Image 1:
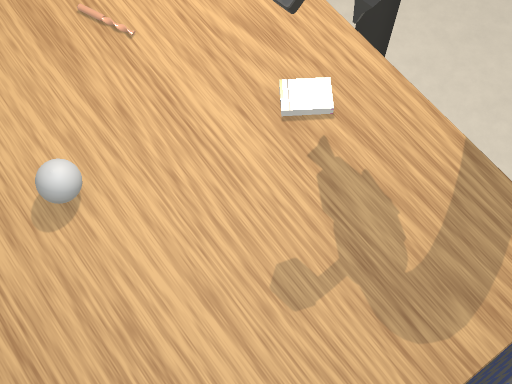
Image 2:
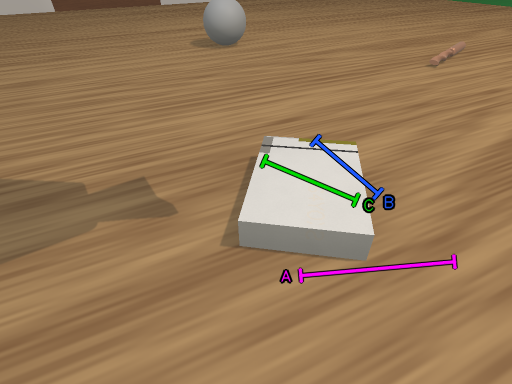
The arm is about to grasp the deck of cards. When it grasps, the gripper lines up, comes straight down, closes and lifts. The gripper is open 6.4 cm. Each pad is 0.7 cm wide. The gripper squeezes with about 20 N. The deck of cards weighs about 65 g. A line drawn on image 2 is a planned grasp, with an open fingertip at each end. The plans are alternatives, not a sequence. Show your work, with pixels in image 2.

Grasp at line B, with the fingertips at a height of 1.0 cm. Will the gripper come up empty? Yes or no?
Open fingertips: [315, 140] and [377, 193]
Way in: clear.
The fingers overlap it by 0.6 cm from their tips.
They meet a corner or a slope.
That's too steep for friction to hold.
Answer: Yes

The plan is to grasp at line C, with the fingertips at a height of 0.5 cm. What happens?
Open fingertips: [264, 161] and [355, 200]
Way in: a finger hits the deck of cards at [362, 181].
Answer: A finger hits the deck of cards on the way in.
